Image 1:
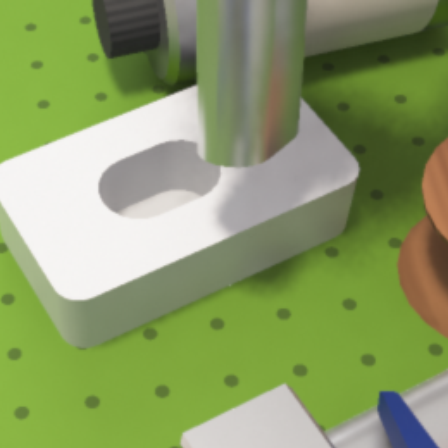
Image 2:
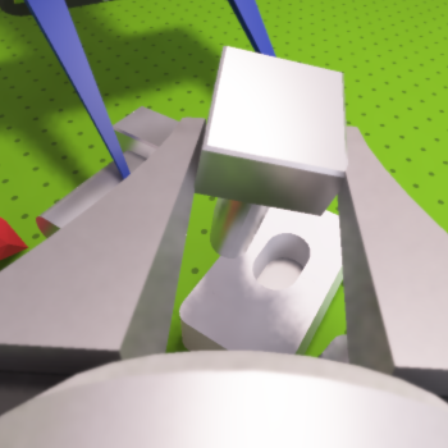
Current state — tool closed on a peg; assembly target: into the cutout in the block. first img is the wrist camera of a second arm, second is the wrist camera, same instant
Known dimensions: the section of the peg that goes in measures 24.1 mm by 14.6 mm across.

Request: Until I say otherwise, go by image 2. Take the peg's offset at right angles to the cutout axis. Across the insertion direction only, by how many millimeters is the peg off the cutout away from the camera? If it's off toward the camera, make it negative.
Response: -1.6 mm
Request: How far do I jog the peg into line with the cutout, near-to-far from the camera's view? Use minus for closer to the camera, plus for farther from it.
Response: +1.6 mm
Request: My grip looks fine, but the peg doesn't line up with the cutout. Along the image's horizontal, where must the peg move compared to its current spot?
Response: To the right of it.
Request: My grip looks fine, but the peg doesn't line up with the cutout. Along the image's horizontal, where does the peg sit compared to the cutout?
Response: To the left of it.
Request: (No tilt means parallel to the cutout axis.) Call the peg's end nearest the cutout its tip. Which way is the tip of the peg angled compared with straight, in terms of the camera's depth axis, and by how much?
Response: Away from the camera, 16°
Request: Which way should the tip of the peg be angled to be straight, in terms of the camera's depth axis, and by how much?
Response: Toward the camera, 16°
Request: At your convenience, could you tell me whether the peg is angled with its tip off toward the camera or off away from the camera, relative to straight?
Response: Away
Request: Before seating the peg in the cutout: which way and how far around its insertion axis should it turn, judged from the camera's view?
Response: clockwise 28°
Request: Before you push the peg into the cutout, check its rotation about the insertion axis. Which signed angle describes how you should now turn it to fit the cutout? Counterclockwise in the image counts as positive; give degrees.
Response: -28°
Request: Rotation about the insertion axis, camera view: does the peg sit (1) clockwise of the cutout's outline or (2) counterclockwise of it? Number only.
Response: 2
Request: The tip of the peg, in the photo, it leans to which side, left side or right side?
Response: left
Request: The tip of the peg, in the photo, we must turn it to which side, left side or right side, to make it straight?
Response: right
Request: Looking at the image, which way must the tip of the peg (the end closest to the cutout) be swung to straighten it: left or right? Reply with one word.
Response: right
